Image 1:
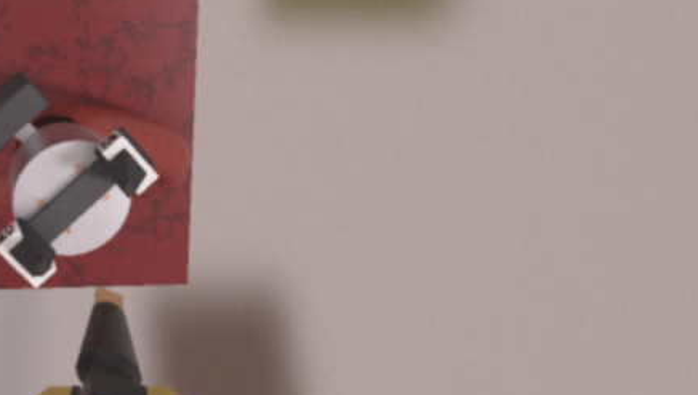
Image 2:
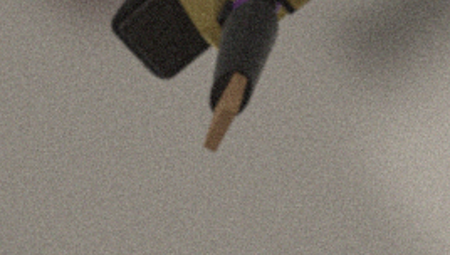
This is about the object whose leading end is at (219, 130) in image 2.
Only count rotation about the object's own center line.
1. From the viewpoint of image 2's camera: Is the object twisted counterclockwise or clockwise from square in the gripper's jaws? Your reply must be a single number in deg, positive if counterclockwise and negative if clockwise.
22.3
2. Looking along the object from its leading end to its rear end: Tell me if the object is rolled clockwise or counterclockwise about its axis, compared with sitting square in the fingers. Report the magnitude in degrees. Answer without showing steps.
Counterclockwise, 22.3 deg
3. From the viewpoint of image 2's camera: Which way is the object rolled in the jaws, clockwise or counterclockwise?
Counterclockwise
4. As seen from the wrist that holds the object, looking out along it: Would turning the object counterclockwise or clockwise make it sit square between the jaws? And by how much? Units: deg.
Counterclockwise, 22.3 deg
